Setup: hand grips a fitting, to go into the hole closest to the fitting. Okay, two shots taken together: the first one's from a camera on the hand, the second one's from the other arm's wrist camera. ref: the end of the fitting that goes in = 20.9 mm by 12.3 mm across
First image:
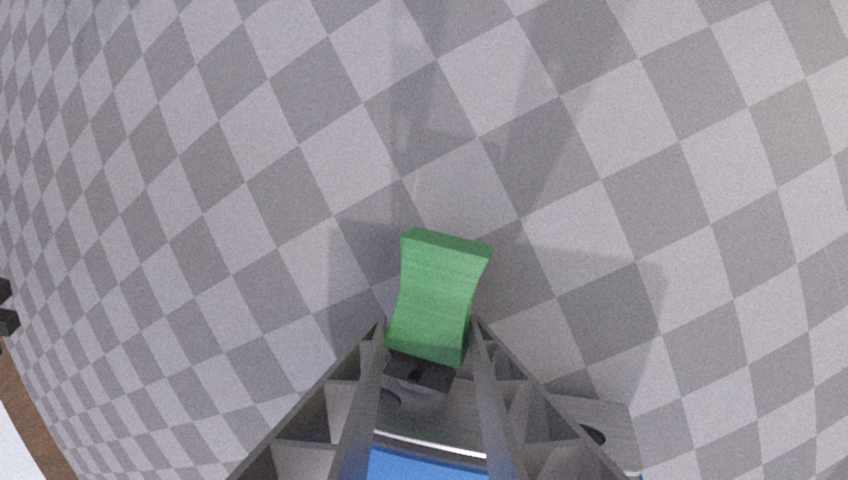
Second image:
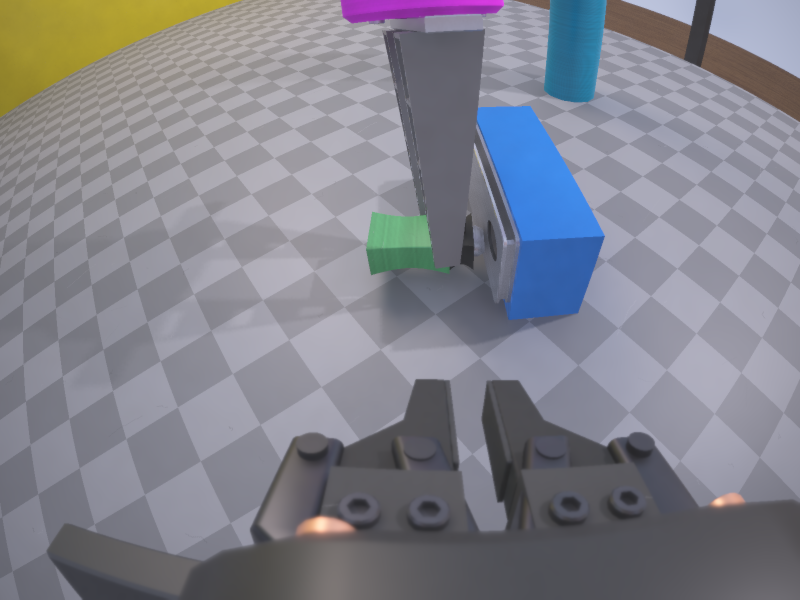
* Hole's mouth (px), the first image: [370, 396]
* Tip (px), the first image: [417, 384]
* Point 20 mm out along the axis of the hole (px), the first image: [372, 352]
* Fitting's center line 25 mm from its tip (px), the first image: [429, 332]
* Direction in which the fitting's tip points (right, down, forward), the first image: [-0.19, 0.95, 0.23]
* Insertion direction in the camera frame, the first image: [-0.09, 0.97, 0.22]
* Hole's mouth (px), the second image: [492, 240]
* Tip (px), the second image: [483, 240]
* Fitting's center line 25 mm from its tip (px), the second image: [437, 241]
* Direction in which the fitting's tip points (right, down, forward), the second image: [0.99, -0.01, -0.10]
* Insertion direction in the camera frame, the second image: [1.00, -0.08, -0.03]
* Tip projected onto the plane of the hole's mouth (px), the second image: [485, 240]
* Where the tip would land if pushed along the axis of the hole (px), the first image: [416, 386]
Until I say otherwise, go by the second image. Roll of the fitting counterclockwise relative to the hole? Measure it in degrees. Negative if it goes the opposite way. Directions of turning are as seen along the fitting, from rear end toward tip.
0
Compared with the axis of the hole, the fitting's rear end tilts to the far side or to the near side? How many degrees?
5 deg to the far side
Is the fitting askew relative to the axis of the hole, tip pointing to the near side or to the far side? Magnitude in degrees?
5 deg to the near side
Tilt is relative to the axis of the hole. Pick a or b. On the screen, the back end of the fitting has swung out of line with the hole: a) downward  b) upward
b
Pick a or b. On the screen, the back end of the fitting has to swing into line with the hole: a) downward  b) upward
a
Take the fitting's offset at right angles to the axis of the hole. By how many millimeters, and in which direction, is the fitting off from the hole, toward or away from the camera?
20.4 mm away from the camera
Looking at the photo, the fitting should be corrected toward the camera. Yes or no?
Yes
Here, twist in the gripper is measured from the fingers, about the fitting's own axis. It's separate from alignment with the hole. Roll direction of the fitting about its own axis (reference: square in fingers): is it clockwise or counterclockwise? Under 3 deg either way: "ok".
Clockwise
